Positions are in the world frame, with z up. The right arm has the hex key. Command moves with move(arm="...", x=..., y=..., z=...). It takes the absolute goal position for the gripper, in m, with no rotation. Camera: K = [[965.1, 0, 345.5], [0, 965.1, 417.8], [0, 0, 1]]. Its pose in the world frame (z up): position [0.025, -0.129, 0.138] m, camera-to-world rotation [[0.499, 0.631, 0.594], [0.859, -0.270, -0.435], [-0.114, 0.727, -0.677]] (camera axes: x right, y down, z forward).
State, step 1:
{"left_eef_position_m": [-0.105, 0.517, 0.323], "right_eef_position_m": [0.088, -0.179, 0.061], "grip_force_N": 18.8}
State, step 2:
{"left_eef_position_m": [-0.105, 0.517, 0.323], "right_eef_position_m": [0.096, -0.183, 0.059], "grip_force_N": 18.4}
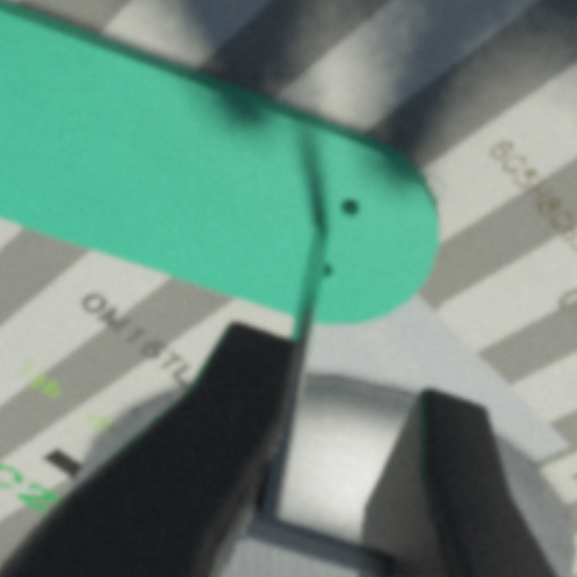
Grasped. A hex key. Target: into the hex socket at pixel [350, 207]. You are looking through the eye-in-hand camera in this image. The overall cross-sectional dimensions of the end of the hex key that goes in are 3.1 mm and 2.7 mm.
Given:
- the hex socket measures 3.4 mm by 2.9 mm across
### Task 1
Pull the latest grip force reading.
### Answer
18.4 N

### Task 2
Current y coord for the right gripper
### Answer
-0.183 m

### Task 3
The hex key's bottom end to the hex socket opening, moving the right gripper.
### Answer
move(arm="right", x=0.094, y=-0.176, z=0.059)
